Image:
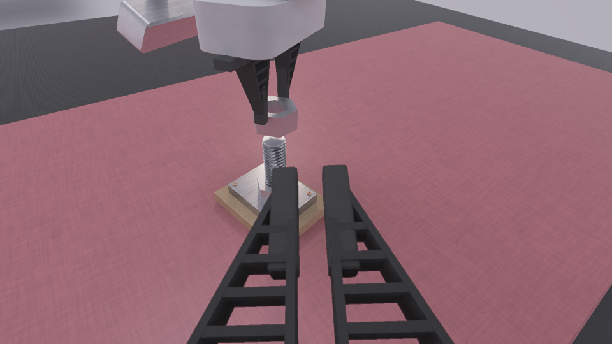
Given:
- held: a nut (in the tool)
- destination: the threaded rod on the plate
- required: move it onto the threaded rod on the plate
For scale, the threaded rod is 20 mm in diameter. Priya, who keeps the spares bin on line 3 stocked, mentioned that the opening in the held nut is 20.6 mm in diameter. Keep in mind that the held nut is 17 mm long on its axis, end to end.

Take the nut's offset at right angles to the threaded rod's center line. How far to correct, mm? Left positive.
1.2 mm
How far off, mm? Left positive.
-1.2 mm
